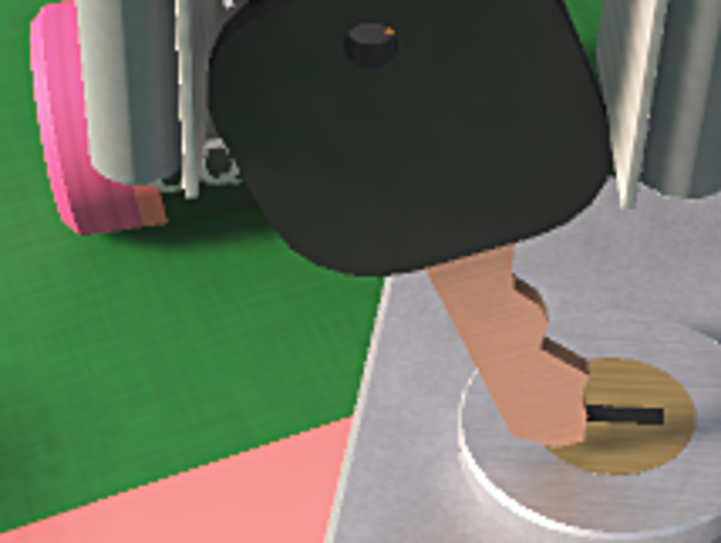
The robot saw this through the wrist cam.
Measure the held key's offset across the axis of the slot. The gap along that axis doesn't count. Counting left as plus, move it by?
-4 mm
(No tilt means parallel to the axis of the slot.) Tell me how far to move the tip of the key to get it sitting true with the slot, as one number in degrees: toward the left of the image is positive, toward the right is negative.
17°
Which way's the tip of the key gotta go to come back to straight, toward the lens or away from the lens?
Toward
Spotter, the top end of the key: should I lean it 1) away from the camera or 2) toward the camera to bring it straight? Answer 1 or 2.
1
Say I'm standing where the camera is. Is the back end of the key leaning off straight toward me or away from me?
Toward
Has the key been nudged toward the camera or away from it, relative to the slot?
Toward it
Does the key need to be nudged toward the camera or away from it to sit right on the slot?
Away from it
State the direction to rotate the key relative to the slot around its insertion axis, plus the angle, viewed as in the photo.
clockwise, 8°
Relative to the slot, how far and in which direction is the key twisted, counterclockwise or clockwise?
It's twisted 8° counterclockwise.
